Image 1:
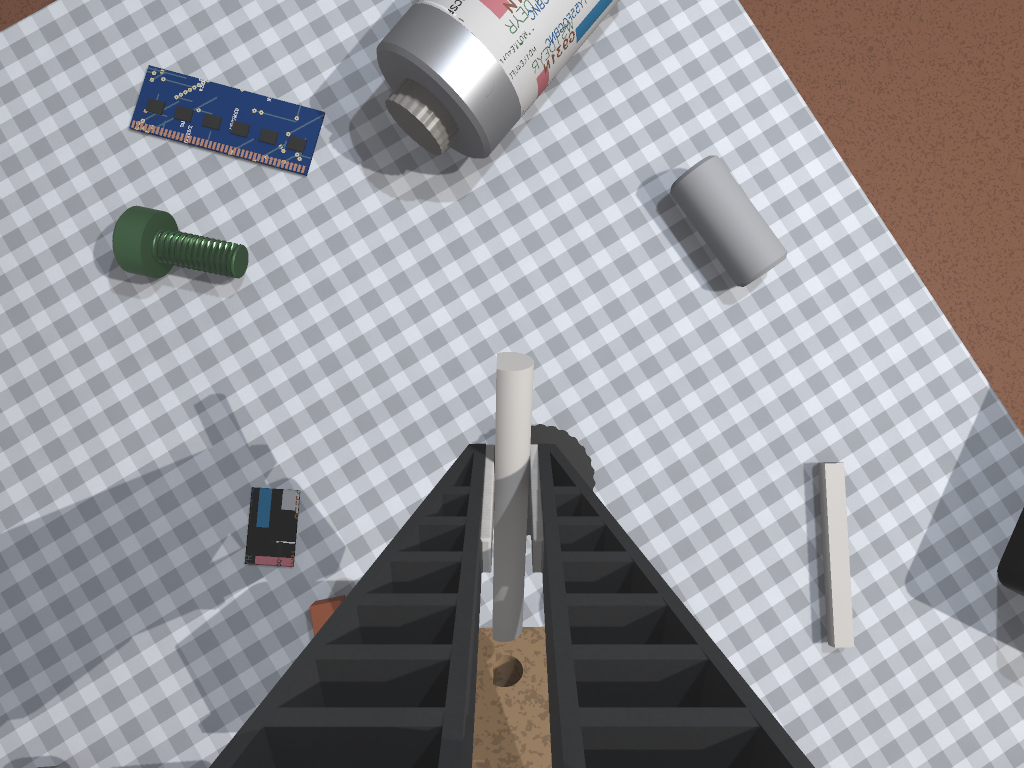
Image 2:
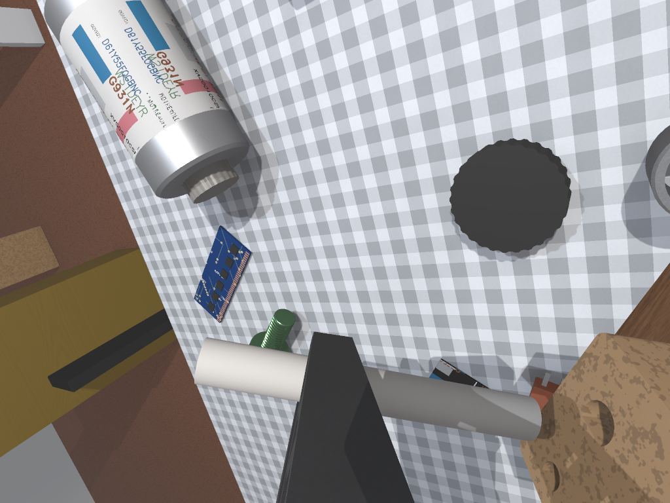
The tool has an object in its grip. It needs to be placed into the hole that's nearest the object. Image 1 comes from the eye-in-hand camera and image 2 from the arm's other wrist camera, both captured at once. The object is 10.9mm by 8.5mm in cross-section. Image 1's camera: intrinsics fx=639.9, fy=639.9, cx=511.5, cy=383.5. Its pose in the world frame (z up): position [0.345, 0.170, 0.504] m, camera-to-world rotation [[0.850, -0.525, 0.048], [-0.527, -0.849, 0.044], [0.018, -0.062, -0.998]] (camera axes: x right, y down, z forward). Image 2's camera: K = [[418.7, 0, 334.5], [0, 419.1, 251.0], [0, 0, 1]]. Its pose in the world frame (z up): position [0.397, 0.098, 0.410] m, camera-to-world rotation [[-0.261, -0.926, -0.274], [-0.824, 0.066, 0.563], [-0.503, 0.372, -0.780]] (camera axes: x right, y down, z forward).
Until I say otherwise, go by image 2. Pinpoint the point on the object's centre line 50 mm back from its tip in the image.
(338, 384)
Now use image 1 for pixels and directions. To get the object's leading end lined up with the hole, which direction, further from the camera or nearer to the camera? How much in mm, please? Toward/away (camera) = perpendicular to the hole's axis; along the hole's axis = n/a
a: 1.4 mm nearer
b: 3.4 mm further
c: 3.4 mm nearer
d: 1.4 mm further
d
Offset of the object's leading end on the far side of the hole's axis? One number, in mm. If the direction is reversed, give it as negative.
-1.4
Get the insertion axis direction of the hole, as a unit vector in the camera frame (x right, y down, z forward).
[0.00, 0.89, 0.46]
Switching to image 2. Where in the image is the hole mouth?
(597, 422)
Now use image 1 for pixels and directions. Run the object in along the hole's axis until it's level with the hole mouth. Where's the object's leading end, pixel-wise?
(503, 674)
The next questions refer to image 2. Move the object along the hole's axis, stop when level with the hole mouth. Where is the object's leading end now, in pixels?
(599, 427)
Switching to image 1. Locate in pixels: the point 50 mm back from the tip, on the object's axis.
(507, 481)
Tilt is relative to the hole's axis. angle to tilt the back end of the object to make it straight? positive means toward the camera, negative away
+2°
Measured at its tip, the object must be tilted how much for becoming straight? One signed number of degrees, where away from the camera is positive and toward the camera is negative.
+2°
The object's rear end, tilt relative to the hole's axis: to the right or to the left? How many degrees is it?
right, 1°
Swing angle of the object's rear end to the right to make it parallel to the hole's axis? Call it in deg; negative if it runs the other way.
-1
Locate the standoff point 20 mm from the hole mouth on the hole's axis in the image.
(503, 623)
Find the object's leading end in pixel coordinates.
(503, 627)
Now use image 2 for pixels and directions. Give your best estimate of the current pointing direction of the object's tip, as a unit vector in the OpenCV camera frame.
[0.97, 0.20, 0.10]
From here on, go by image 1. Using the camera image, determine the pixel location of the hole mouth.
(504, 670)
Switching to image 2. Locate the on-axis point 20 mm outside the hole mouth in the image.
(526, 413)
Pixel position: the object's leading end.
(528, 418)
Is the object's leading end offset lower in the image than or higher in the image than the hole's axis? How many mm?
lower, 1.2 mm
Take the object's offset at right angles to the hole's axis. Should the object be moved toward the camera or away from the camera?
away from the camera
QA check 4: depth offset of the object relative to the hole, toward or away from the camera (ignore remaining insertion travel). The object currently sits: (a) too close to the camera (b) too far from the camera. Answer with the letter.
a
